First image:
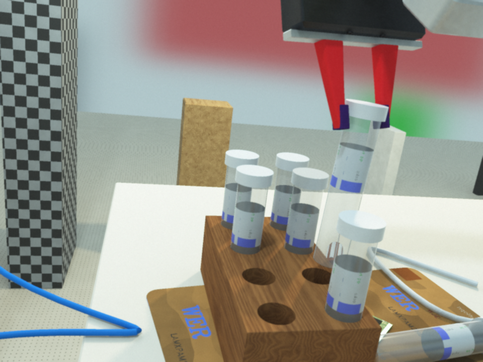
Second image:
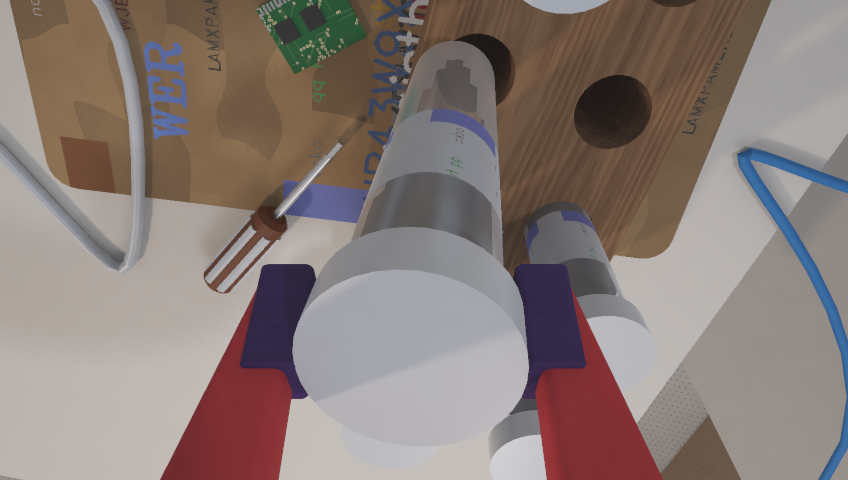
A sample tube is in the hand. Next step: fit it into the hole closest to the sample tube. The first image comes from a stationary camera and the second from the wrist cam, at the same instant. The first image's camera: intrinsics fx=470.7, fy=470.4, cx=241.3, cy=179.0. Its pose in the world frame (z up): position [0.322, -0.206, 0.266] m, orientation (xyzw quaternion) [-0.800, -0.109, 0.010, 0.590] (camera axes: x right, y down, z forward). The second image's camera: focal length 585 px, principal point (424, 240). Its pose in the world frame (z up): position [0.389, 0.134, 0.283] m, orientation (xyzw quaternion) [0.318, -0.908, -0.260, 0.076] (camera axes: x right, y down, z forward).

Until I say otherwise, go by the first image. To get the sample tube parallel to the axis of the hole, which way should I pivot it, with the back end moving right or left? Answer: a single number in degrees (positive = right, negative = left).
-3

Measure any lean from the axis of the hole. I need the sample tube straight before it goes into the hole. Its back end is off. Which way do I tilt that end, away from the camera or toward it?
Toward the camera.

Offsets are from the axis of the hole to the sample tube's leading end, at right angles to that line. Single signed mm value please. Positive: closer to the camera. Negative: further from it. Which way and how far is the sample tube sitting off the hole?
-4.9

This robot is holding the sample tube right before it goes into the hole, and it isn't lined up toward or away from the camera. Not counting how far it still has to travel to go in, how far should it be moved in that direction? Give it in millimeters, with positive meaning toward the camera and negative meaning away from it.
+4.9 mm
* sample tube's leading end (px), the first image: (328, 261)
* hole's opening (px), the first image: (318, 275)
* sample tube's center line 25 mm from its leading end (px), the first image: (335, 235)
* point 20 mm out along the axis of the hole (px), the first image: (321, 255)
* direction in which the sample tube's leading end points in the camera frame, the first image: [-0.17, 0.95, 0.27]
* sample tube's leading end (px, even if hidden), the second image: (453, 82)
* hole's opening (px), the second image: (475, 74)
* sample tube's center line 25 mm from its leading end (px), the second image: (449, 105)
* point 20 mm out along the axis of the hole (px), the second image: (478, 90)
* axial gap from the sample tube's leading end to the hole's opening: 13.1 mm
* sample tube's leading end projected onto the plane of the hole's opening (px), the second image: (453, 71)
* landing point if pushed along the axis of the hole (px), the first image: (326, 275)
